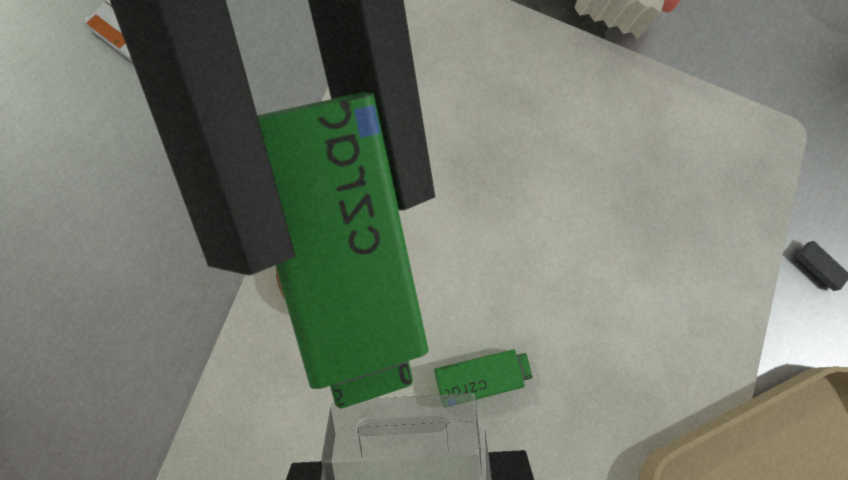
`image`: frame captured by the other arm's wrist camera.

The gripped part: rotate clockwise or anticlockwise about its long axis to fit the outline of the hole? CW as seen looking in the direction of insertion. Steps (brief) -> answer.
Across its tip, its midline runs from [338, 406] to [410, 382]
Matched to the hole, that would run from [338, 400] to [412, 388]
So it's rolled about 18° anticlockwise
Answer: clockwise

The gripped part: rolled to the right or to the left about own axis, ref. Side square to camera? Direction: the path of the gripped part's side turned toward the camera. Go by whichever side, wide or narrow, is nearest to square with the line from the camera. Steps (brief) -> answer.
Across its tip, its midline runs from [338, 406] to [410, 382]
Square to the camera, that would run from [338, 405] to [411, 384]
So it's rolled about 6° to the right
Answer: right

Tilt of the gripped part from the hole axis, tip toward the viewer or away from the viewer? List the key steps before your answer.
If it were straight, the gripped part would be seen about 49° from end-on
It's seen about 62° from end-on
Its tail end leans 62 - 49 = 13° away from the viewer, so its tip points toward the viewer
Answer: toward

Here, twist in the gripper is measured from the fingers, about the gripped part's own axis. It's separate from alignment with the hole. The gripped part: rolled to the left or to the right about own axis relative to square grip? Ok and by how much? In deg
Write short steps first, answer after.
Across its tip, its midline runs from [338, 406] to [410, 382]
Square in the fingers, that would run from [345, 413] to [402, 377]
So it's rolled about 28° to the left
Answer: 28° left
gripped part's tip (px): [375, 394]
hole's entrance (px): [401, 424]
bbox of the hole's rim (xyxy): [357, 414, 446, 434]
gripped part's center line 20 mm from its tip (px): [343, 268]
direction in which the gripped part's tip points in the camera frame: [0.19, 0.94, 0.30]
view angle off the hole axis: 46°
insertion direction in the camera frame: [0.06, 0.87, 0.49]
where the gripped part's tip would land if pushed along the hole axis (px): [379, 426]
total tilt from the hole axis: 14°
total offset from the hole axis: 3.4 mm
